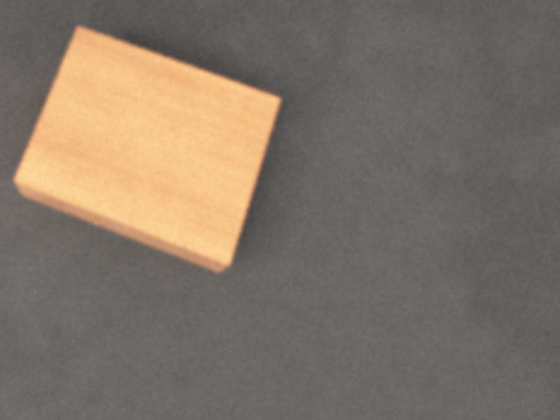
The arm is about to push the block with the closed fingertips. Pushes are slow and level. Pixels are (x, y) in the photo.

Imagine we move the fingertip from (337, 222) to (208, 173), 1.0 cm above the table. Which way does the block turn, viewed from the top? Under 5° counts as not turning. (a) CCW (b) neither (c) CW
b
